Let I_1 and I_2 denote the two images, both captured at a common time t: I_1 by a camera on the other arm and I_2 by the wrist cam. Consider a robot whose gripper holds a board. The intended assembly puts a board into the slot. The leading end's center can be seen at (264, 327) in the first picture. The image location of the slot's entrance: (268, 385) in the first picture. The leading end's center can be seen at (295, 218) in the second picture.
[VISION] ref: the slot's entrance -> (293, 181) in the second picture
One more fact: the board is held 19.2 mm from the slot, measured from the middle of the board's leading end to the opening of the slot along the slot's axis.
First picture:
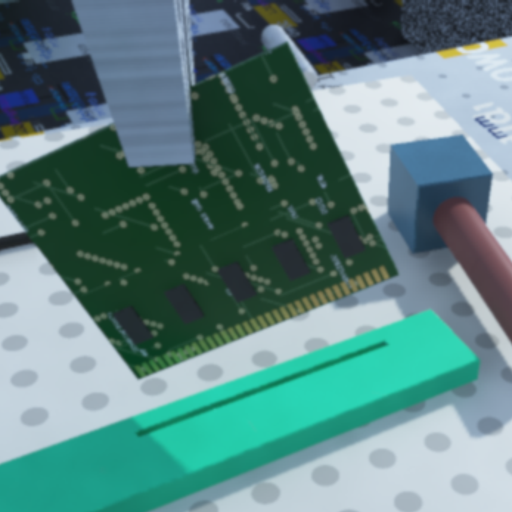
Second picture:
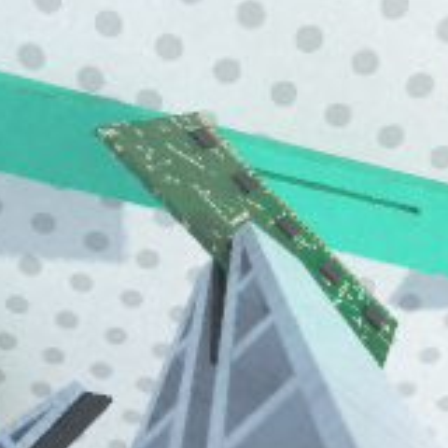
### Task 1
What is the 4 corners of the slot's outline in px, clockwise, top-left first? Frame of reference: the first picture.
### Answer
(139, 430), (381, 341), (384, 345), (142, 435)

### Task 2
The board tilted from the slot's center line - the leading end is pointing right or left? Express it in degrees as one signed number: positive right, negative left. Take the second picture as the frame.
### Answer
12

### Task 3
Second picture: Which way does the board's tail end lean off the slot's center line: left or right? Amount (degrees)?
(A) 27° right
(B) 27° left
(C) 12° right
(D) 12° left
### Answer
D

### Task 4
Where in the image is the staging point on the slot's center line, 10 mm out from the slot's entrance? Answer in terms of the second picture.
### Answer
(294, 200)

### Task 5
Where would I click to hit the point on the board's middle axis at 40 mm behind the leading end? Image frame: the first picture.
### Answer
(179, 188)

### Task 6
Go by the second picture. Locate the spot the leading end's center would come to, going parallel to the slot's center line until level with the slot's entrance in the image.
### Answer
(293, 180)

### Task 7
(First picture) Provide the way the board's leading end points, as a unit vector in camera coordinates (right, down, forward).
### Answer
[0.38, 0.68, 0.62]

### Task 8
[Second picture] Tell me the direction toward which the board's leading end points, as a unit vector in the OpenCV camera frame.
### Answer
[0.25, -0.23, 0.94]

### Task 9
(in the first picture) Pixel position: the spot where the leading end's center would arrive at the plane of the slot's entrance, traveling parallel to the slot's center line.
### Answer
(268, 385)

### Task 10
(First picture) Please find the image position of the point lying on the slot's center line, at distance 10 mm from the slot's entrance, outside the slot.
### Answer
(266, 356)

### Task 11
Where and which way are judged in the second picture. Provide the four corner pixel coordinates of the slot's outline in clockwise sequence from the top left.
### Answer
(164, 146), (418, 208), (415, 214), (163, 153)

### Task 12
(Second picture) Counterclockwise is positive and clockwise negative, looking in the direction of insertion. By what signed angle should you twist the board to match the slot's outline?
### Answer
+26°

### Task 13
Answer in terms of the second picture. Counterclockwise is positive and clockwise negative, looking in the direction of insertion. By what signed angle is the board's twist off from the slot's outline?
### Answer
-26°

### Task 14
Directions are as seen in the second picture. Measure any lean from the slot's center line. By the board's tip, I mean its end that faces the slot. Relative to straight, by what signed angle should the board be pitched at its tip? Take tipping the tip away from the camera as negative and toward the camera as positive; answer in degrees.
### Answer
+23°

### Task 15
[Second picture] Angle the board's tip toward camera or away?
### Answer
toward

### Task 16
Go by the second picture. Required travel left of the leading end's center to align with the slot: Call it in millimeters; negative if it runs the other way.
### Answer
0.1

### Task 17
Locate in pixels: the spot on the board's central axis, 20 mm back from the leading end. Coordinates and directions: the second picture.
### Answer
(277, 233)
